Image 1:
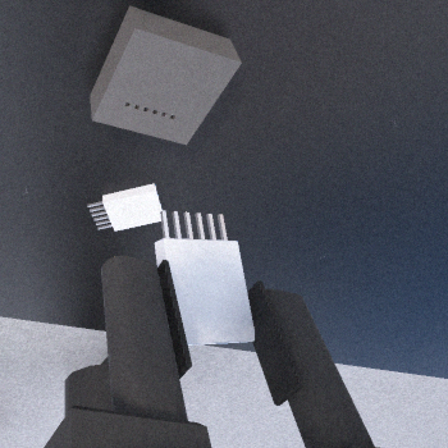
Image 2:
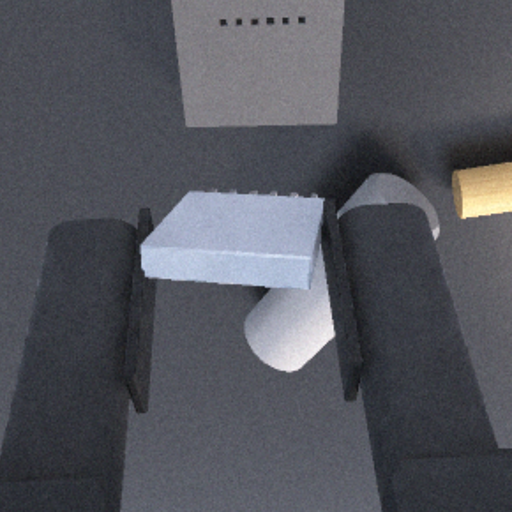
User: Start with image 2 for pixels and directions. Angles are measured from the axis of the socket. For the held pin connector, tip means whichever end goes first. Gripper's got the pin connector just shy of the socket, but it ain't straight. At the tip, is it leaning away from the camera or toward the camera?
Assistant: Away

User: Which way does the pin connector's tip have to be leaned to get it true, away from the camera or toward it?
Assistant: Toward

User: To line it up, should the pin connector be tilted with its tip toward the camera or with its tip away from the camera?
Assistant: Tilt it 21° with its tip toward the camera.

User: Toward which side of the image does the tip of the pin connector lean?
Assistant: Right

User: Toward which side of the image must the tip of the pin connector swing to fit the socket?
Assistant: Left

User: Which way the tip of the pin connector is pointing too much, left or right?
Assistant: It points too much to the right.

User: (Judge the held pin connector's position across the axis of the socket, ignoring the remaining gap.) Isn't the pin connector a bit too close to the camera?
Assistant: No

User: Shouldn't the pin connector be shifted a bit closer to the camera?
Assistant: Yes

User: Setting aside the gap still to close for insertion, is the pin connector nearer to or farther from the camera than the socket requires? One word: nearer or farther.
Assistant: farther
